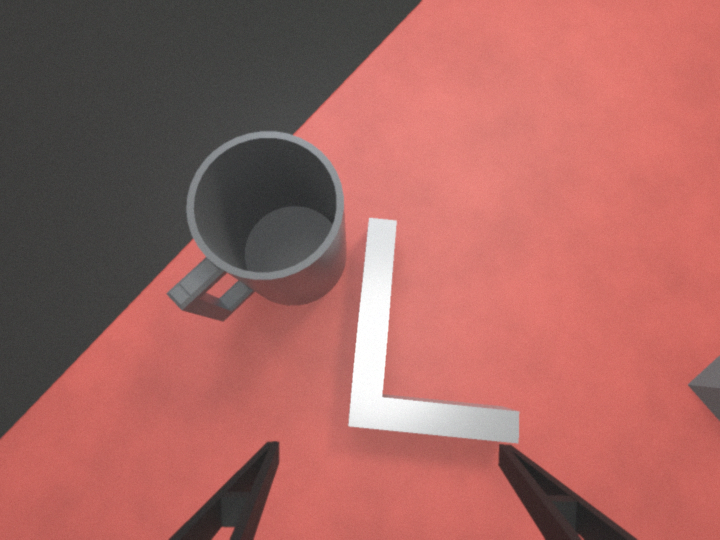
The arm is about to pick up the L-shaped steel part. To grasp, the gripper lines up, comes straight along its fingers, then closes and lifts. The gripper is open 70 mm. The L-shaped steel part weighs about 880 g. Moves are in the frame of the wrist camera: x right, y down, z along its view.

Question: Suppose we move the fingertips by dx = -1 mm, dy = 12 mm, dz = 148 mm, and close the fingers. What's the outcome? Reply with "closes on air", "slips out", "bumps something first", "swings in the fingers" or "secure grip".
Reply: secure grip

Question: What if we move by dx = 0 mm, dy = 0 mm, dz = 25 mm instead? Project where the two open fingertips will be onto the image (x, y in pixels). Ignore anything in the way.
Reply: [292, 423] and [476, 425]

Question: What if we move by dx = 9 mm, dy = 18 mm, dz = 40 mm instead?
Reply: [320, 453] and [489, 456]

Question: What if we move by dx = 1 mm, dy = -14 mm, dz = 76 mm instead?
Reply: [310, 357] and [450, 360]

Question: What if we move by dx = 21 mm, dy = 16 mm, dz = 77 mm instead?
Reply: [350, 417] and [489, 419]

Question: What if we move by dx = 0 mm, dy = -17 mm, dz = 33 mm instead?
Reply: [295, 372] and [471, 375]

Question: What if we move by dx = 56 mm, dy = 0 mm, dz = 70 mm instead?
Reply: [423, 389] and [566, 391]

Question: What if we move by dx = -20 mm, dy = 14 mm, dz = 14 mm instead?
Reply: [230, 475] and [428, 477]
